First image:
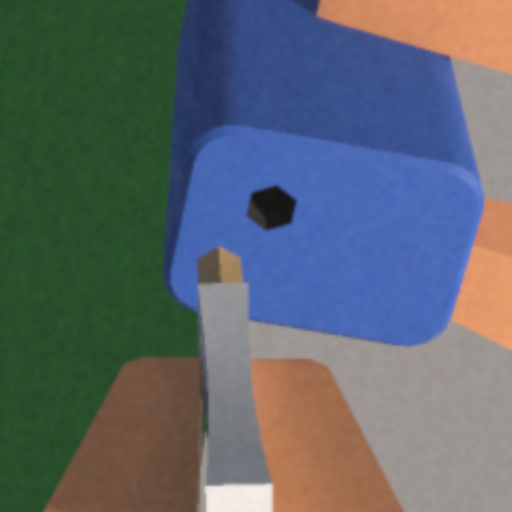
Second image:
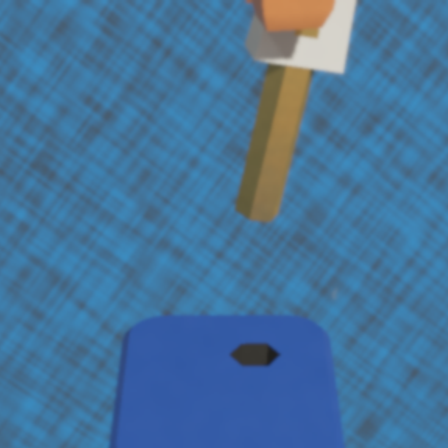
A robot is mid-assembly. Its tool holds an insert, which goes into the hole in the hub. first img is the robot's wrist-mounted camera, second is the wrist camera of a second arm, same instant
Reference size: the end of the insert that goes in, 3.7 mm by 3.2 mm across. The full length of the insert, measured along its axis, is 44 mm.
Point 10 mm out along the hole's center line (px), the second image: [255, 245]
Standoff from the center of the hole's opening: 10.8 mm
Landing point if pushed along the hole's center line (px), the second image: [254, 329]
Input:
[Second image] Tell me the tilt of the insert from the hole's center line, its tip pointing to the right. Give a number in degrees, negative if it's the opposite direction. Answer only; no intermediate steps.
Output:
-12
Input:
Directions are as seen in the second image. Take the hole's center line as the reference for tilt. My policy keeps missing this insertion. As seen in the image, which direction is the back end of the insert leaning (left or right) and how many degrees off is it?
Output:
Right, 12 degrees
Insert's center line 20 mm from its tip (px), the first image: [226, 372]
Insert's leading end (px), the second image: [255, 213]
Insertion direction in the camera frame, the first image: [0.00, -0.45, 0.90]
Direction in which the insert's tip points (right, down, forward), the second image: [-0.21, 0.82, 0.53]
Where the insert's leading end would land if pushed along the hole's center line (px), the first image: [220, 198]
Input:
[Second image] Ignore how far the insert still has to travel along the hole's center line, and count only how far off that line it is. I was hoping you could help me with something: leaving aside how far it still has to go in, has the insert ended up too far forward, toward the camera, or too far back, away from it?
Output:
back
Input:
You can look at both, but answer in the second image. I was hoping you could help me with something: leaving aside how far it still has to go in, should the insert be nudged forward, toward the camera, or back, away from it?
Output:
forward
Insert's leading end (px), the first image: [218, 269]
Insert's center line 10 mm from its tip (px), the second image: [284, 96]
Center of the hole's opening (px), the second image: [254, 354]
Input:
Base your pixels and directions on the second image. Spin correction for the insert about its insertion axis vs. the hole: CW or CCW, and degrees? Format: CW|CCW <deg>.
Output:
CW 12
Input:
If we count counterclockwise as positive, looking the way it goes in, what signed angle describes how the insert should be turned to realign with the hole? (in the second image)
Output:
-12°
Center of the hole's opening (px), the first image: [271, 208]
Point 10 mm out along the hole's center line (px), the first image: [273, 273]
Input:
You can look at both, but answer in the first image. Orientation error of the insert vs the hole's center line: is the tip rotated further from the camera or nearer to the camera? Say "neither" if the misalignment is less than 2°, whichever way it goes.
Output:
Further
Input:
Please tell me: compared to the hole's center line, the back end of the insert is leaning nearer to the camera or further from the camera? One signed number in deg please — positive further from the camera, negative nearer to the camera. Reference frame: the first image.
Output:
-12
